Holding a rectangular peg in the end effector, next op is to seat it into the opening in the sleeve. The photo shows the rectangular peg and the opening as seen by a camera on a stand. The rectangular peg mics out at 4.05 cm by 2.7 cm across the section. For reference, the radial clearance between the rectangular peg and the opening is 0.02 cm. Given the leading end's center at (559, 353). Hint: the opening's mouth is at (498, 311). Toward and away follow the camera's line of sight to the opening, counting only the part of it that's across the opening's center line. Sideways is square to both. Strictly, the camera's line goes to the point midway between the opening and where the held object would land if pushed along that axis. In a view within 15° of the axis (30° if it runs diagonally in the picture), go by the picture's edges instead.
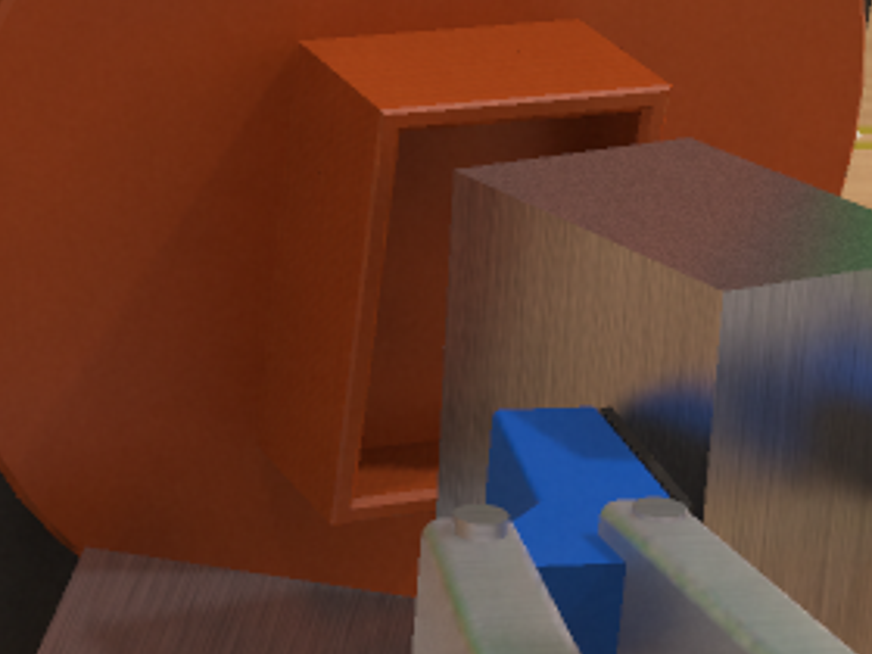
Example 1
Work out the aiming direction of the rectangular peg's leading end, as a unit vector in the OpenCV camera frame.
[-0.40, -0.41, 0.82]

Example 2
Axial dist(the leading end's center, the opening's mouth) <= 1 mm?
No

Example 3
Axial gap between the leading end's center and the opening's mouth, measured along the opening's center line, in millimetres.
14.4 mm

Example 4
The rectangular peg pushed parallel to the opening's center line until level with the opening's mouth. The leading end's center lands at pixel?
(494, 295)

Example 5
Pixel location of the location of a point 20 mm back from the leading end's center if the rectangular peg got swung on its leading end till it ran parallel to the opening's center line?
(657, 440)

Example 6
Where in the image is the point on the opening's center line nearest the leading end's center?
(563, 369)

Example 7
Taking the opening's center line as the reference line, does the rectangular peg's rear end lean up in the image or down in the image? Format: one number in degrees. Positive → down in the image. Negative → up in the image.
-9

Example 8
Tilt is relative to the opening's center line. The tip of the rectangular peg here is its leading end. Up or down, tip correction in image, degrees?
Up 9°

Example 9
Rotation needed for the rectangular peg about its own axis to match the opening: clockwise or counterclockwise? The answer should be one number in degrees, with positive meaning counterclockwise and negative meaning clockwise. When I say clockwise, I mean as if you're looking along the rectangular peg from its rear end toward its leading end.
-1

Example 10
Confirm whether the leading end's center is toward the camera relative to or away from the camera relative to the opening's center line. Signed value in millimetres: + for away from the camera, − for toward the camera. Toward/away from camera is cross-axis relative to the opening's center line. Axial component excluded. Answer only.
-1.8

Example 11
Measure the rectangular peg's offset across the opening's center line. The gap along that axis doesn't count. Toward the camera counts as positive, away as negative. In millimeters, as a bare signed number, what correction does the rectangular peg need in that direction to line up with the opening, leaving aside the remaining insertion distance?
-1.8

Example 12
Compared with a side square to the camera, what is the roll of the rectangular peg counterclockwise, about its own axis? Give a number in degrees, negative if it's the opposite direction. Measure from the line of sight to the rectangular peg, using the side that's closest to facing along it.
30
